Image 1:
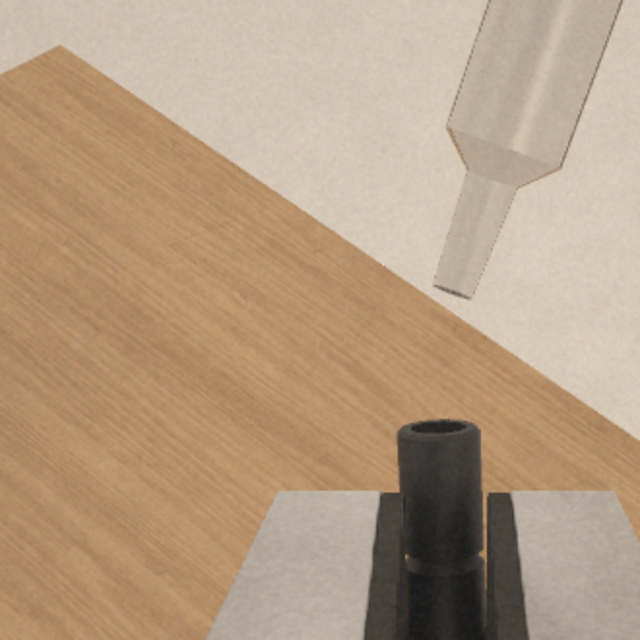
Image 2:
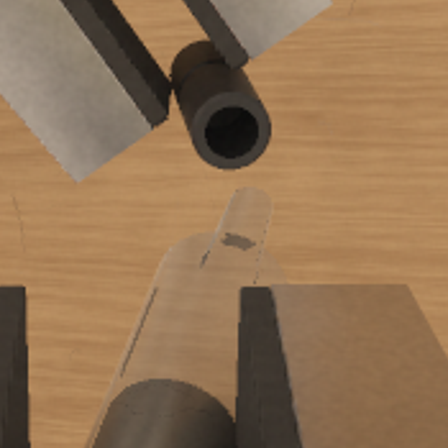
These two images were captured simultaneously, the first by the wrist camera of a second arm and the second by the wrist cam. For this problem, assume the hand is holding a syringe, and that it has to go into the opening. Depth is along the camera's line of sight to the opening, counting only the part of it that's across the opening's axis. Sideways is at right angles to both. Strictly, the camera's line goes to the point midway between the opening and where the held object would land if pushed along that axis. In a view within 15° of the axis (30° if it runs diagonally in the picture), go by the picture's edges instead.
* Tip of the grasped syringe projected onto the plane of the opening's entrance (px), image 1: [456, 420]
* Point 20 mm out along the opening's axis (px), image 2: [262, 198]
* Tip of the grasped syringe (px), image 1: [452, 292]
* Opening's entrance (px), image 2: [231, 132]
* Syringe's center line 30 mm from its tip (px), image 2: [182, 405]
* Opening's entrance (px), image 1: [438, 427]
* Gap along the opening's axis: 12.3 mm
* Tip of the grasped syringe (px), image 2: [251, 205]
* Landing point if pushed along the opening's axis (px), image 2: [233, 164]
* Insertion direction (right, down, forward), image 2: [-0.07, -0.37, 0.93]
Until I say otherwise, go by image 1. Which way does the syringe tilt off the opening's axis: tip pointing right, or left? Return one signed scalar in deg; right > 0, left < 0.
-21.6
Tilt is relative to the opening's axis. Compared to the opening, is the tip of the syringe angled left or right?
Left.
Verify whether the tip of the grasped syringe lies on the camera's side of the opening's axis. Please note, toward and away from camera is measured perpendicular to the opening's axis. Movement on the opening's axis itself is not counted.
No
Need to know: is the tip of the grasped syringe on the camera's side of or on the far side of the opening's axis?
Far side
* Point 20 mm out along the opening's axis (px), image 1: [430, 211]
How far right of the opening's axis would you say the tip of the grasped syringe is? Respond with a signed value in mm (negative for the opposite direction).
1.8
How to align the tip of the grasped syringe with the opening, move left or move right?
Left
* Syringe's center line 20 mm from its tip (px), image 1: [526, 82]
